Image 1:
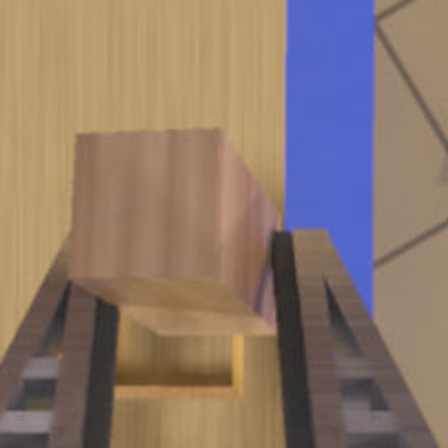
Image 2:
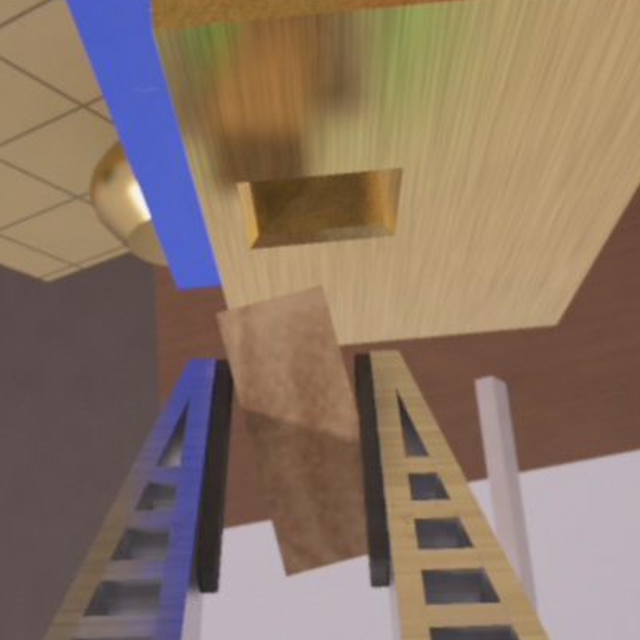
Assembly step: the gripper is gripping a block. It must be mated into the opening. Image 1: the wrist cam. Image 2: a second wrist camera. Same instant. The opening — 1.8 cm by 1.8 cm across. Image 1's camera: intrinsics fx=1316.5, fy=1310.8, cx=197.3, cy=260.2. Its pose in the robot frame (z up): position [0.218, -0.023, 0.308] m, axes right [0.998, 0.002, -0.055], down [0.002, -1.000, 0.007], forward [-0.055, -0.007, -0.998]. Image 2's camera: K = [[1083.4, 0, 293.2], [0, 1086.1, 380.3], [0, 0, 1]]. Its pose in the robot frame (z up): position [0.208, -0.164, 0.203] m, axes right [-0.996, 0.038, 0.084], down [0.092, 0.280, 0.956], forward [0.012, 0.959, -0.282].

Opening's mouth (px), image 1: (161, 317)
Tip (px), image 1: (221, 275)
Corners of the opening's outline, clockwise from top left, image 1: (91, 246), (232, 247), (232, 388), (91, 387)
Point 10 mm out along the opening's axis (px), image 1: (154, 321)
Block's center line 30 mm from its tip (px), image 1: (157, 215)
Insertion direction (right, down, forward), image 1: [0.06, -0.01, 1.00]
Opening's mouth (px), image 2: (321, 211)
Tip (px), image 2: (270, 306)
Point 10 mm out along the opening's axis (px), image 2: (328, 280)
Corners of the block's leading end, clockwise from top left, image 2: (216, 313), (322, 284), (319, 300), (223, 326)
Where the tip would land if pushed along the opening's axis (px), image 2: (264, 234)
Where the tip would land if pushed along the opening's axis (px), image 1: (224, 274)

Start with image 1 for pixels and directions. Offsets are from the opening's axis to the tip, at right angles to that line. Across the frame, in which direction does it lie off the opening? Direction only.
right

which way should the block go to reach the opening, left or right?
left

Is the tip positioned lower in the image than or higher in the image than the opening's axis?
Higher

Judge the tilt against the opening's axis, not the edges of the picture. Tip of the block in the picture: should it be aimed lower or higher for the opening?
higher

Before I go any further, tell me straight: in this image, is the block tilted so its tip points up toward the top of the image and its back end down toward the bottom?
No
